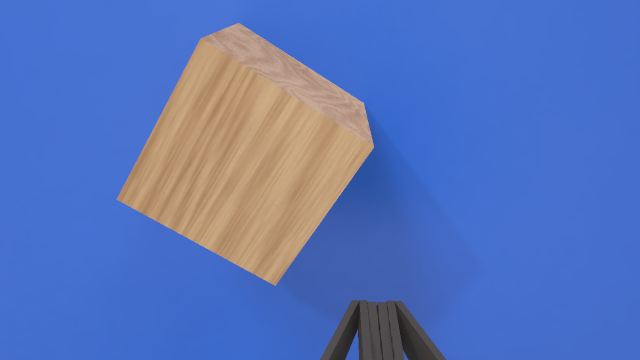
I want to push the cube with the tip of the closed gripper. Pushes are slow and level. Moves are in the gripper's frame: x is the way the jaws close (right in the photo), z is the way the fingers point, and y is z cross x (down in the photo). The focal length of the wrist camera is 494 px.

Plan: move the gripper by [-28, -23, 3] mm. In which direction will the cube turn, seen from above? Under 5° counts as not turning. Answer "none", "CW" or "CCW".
CW

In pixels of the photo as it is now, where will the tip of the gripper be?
[246, 218]

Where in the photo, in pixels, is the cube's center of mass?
[255, 145]

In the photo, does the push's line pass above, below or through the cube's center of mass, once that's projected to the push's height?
Below it
